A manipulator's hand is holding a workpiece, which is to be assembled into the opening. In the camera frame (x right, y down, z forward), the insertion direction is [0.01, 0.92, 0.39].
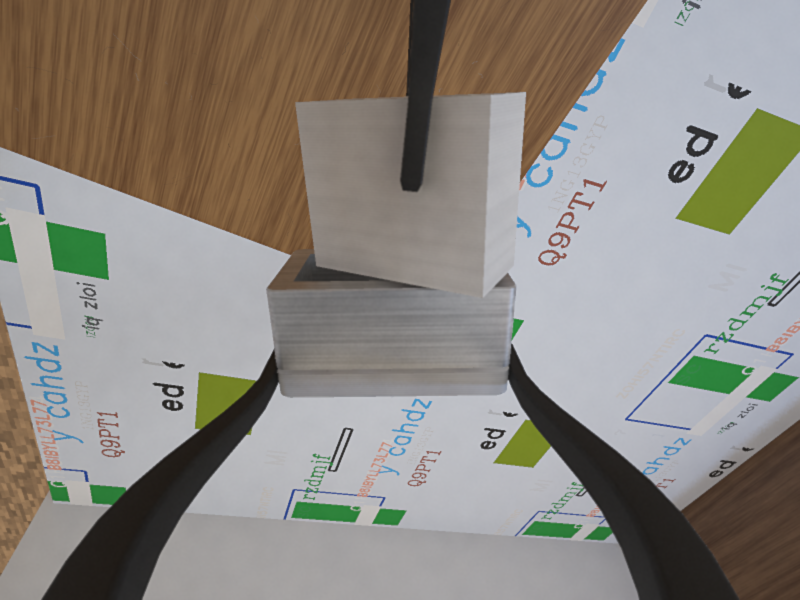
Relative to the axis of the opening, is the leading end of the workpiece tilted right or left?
Right
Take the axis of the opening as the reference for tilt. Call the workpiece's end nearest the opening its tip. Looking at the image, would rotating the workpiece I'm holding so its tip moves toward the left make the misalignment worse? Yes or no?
No
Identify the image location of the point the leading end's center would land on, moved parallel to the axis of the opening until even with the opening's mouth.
[412, 270]
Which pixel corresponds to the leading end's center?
[412, 266]
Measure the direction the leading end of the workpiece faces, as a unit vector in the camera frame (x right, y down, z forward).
[0.04, 0.90, 0.42]
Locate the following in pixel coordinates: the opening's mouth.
[392, 265]
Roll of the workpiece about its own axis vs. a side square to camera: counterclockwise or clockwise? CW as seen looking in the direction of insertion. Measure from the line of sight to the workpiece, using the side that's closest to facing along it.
Clockwise
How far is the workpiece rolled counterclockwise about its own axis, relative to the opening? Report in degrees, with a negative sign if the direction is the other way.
-31
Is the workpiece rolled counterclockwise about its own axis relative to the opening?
No
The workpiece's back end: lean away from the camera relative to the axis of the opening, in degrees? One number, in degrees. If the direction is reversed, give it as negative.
-2
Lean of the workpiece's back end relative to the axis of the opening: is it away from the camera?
No
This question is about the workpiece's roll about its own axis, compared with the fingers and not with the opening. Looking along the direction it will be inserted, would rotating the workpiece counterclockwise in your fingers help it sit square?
Yes
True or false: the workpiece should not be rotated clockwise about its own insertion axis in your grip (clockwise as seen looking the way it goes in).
True
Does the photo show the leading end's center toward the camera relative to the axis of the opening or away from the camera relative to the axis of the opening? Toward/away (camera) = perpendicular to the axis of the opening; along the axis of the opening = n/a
Toward
